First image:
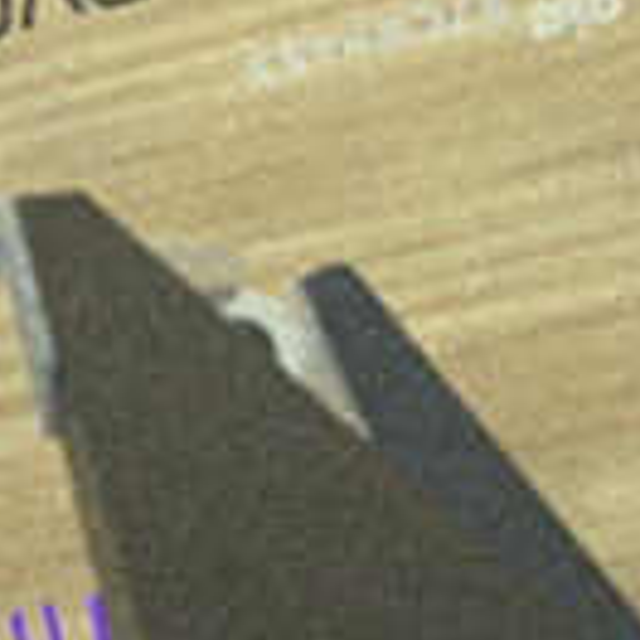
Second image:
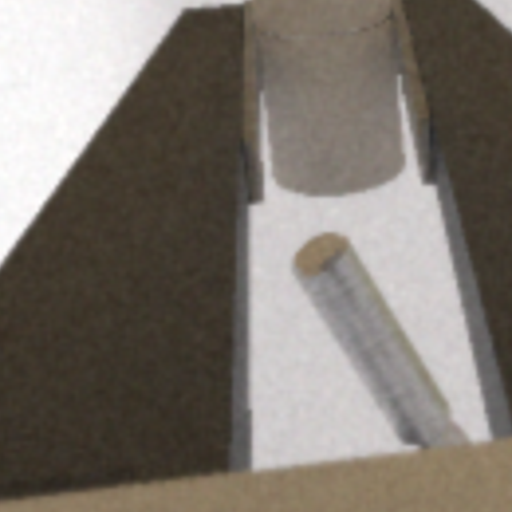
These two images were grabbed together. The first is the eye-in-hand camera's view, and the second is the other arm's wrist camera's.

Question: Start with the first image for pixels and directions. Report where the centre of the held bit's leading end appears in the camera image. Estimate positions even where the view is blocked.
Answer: (219, 277)
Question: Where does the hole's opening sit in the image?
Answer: (239, 355)
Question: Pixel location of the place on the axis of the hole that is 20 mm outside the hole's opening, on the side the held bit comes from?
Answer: (202, 347)
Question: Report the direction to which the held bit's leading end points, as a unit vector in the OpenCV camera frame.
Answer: [0.67, 0.07, 0.73]
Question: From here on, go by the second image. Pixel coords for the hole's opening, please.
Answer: (339, 171)
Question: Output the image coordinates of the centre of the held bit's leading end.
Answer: (316, 250)
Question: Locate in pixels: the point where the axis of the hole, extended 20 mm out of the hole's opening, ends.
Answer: (355, 334)
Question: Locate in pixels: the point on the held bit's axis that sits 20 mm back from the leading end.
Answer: (391, 369)
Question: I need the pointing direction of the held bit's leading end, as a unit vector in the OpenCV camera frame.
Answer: [-0.43, -0.81, -0.40]
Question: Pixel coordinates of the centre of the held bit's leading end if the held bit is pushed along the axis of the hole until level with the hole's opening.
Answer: (306, 152)
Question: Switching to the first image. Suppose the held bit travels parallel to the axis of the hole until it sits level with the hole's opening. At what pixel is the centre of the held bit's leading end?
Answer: (240, 286)
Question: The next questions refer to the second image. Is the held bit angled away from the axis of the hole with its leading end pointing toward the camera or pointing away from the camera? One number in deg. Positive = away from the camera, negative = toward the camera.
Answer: -8
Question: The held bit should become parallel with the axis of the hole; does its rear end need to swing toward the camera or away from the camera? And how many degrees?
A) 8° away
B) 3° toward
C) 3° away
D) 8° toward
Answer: D
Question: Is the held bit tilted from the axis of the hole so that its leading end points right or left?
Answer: Left
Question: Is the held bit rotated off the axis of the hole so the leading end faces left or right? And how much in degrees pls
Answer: 22° left
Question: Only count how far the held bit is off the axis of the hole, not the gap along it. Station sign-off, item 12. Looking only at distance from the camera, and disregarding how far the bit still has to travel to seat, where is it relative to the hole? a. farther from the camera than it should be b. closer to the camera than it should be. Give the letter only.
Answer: a
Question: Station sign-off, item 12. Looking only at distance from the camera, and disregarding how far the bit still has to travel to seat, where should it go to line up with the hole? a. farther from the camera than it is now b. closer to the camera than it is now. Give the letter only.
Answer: b
